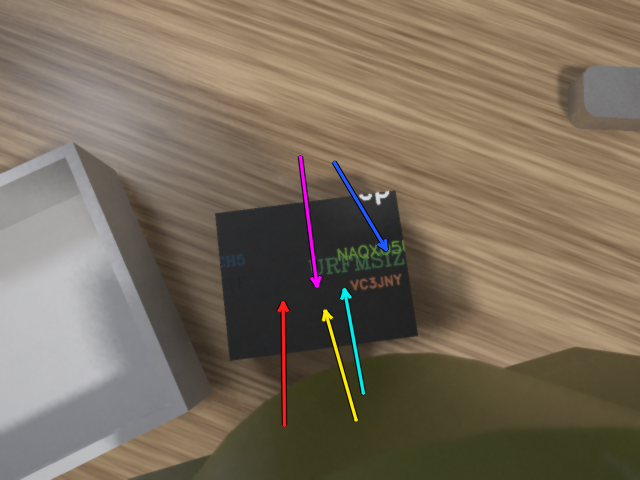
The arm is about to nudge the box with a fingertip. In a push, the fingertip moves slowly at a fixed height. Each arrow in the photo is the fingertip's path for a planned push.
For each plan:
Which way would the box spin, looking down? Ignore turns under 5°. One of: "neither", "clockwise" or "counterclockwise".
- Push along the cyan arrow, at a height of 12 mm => counterclockwise
